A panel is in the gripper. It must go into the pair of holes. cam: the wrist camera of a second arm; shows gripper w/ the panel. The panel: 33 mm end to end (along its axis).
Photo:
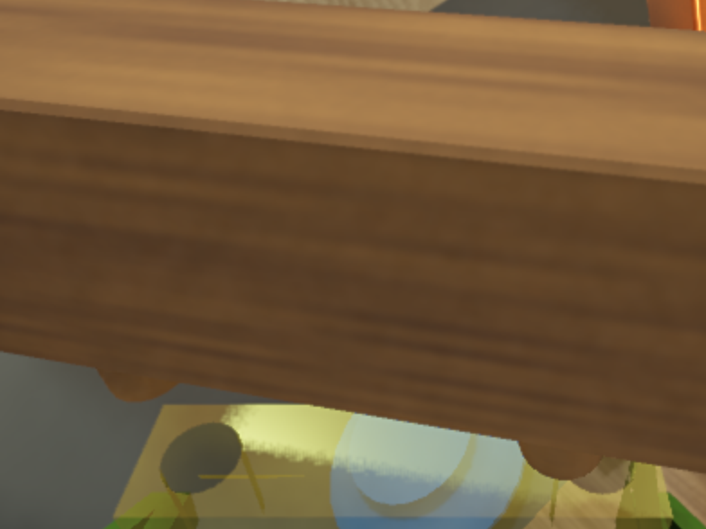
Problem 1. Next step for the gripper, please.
Tilt the panel's back end 2° away from the camera, pivoting on its leading end. Turn it 11° counterclockwise, as seen from its back end. Move the panel 3.8 mm right and 1.1 mm towards the camera. Then guide it straight in.

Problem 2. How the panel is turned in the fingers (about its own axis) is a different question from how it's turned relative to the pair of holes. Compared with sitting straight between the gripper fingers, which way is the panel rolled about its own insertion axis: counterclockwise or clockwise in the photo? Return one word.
clockwise

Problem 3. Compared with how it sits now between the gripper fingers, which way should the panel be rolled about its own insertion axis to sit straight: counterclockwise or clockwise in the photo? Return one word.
counterclockwise

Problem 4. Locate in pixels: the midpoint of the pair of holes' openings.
(399, 456)

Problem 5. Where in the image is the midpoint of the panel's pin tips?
(345, 405)

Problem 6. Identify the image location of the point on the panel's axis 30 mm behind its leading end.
(270, 95)

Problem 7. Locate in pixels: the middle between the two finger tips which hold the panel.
(307, 365)

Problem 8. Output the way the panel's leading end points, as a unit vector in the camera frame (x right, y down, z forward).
[0.01, 0.77, 0.63]

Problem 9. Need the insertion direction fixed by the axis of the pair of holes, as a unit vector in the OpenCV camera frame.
[0.00, 0.80, 0.60]

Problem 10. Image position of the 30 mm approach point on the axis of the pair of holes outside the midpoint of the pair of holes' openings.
(366, 192)

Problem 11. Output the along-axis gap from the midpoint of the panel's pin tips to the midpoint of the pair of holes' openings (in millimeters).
7.6 mm

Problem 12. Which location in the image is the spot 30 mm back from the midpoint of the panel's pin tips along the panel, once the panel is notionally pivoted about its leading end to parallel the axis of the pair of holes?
(282, 83)

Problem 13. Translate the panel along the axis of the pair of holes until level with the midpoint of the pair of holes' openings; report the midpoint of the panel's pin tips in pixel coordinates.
(355, 456)
